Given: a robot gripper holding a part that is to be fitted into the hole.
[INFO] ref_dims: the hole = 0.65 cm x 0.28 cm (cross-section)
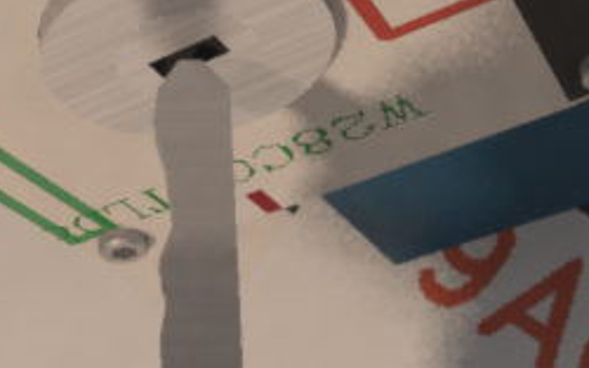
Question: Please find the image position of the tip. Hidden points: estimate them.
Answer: (190, 70)
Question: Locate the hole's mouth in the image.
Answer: (188, 57)
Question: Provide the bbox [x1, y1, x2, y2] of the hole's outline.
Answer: [147, 34, 231, 79]
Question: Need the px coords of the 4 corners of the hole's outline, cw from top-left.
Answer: (147, 63), (214, 34), (231, 51), (164, 79)
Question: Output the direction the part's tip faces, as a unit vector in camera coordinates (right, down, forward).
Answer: [-0.03, -0.86, 0.51]
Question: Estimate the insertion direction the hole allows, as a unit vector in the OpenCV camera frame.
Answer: [-0.11, -0.92, 0.37]
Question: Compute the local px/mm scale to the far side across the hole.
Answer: 7.1
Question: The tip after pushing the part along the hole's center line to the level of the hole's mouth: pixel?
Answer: (189, 57)
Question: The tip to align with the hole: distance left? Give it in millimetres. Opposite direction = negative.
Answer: 0.0
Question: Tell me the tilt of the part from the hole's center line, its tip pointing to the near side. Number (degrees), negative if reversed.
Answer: -8.8
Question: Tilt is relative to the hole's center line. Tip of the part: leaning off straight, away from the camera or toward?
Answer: Away
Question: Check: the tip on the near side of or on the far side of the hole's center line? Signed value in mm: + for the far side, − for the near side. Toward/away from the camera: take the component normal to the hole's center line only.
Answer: 0.0
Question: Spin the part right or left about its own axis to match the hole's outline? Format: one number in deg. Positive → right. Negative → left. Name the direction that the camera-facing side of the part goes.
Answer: -29.2
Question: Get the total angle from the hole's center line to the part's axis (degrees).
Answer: 9.8
